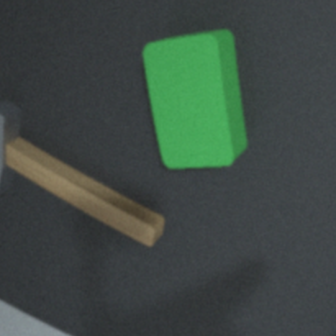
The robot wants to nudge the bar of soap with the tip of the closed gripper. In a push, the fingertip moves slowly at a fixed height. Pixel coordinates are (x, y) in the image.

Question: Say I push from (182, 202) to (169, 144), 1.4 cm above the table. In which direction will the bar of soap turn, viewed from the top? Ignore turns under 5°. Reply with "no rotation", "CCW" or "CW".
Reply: CW
